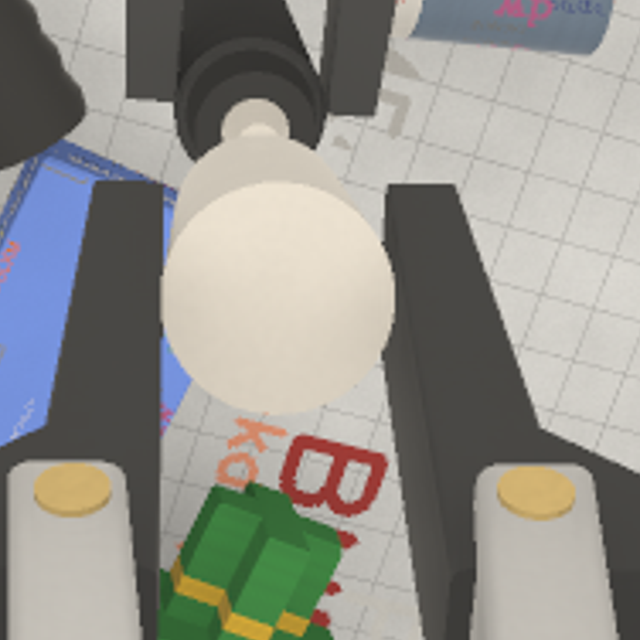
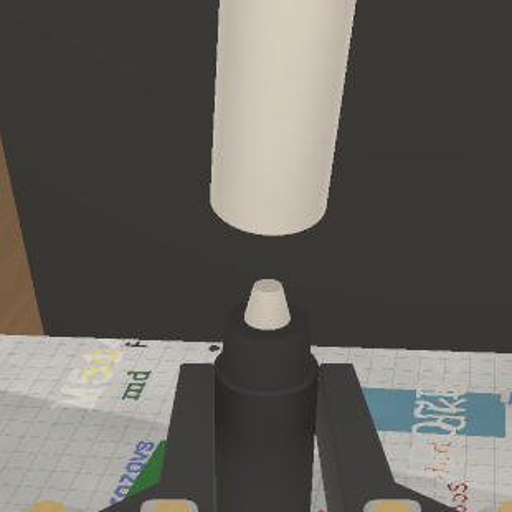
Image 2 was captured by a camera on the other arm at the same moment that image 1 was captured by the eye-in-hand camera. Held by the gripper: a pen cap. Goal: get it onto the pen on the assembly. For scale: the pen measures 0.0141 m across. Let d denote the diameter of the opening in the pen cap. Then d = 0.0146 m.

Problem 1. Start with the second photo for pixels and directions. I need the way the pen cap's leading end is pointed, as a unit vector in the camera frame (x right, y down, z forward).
[-0.04, 0.70, 0.71]

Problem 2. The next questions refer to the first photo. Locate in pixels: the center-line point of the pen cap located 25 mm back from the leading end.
(267, 251)

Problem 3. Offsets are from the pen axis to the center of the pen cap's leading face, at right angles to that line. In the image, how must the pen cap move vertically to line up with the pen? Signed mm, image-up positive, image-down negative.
+5.0 mm

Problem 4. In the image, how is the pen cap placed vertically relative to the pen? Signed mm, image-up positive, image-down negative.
-5.0 mm

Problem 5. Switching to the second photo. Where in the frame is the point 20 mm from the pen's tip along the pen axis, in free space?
(270, 156)

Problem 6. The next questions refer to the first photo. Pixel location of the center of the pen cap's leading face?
(260, 220)

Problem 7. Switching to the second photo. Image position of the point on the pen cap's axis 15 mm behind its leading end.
(276, 108)

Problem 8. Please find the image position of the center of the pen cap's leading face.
(268, 202)

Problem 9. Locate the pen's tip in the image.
(267, 285)

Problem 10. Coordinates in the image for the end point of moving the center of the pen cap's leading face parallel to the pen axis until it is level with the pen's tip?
(266, 270)

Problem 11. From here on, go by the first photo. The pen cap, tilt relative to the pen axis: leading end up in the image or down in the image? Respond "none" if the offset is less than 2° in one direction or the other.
Down

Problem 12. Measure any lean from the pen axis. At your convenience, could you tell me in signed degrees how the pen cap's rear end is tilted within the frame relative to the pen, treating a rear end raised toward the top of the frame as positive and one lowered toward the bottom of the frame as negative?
+10°

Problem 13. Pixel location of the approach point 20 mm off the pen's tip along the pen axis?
(272, 195)

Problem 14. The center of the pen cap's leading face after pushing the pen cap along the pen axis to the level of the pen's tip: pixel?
(254, 191)

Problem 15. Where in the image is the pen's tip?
(258, 144)

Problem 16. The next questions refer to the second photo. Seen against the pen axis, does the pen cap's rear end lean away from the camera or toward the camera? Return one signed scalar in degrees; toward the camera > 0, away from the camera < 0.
+9
